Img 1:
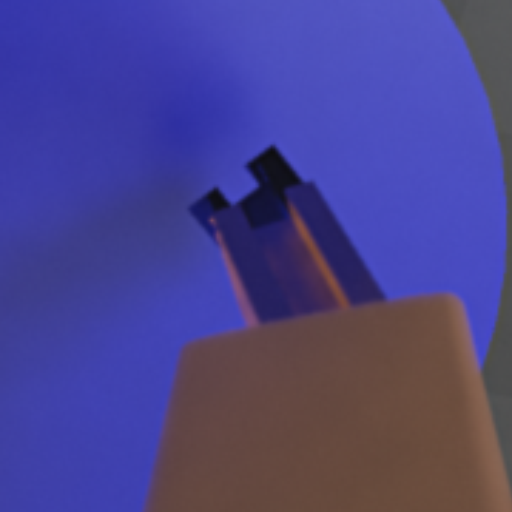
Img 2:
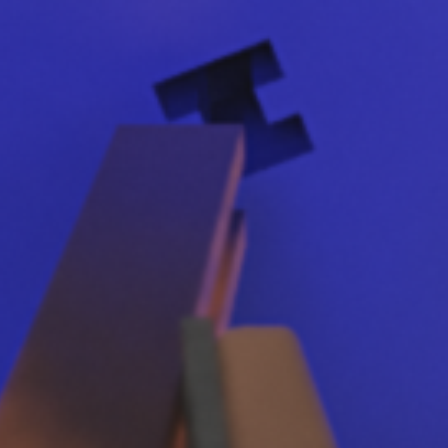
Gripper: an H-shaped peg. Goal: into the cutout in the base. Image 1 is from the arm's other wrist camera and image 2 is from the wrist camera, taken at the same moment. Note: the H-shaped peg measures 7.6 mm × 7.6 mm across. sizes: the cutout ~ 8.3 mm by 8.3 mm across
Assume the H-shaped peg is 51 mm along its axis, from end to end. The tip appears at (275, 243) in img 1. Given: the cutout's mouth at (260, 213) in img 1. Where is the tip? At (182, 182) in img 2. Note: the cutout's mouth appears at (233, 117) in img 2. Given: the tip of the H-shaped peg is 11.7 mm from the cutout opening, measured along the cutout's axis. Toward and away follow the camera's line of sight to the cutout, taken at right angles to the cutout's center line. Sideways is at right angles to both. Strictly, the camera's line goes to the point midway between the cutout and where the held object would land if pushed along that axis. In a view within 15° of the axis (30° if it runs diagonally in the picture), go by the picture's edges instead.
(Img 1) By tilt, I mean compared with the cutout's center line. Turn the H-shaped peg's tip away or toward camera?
toward

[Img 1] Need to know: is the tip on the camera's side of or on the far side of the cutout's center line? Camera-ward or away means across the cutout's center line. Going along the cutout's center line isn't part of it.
camera's side

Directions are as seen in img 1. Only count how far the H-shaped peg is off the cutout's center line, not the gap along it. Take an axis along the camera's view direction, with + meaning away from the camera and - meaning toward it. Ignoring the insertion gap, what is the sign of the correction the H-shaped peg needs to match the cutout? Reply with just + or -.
+

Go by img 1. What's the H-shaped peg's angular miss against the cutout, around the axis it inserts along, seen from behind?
20.4 degrees clockwise
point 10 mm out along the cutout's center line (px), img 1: (291, 271)
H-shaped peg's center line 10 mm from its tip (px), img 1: (302, 296)
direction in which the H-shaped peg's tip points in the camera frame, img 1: [-0.21, -0.31, 0.93]
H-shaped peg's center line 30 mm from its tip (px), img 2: (119, 384)
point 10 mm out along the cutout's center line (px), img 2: (239, 161)
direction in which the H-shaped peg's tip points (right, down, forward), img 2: [0.15, -0.30, 0.94]
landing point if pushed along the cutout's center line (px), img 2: (179, 129)
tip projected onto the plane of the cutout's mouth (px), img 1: (240, 176)

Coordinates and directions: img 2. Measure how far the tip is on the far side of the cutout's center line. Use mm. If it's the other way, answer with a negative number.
0.5
